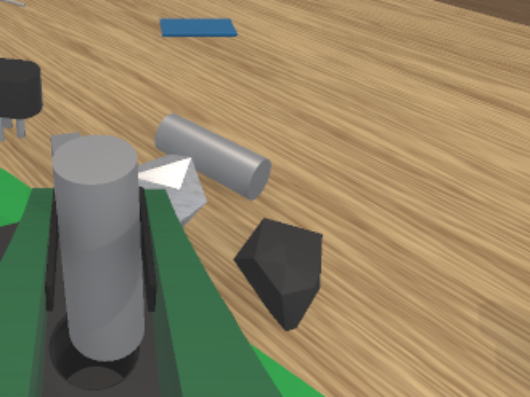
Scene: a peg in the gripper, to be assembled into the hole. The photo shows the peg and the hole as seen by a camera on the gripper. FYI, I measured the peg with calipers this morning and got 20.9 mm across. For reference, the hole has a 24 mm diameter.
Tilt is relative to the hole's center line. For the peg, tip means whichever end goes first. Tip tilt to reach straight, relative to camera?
4° away from the camera.
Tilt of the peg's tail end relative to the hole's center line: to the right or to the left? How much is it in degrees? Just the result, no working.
2° left
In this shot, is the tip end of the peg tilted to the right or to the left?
It's tilted to the right.
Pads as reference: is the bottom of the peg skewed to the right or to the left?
right
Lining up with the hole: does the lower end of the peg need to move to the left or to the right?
left
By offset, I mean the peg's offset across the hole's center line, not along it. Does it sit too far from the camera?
No.
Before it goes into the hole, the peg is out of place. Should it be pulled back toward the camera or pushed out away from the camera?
Pushed out
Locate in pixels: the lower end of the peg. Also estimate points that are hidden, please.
(106, 326)
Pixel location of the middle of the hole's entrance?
(94, 344)
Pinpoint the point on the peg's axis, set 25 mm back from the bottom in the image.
(101, 254)
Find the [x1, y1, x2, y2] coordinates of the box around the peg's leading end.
[69, 295, 144, 361]
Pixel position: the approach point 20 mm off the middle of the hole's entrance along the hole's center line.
(92, 294)
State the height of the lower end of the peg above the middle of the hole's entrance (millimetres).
8.3
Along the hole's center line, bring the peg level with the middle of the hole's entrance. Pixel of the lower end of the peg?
(106, 346)
